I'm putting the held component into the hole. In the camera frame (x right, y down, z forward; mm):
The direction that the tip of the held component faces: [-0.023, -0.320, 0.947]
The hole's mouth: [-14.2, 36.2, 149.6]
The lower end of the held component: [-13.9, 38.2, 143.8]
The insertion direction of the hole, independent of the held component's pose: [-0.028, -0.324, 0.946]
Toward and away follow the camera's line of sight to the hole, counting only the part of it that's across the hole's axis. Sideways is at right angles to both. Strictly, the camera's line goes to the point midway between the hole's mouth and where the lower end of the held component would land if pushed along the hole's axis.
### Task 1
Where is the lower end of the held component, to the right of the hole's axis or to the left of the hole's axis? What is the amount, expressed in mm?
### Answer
0 mm

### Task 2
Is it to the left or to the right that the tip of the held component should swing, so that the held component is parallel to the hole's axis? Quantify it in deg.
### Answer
0°

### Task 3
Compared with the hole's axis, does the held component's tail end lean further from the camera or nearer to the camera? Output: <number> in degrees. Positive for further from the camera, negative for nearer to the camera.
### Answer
0
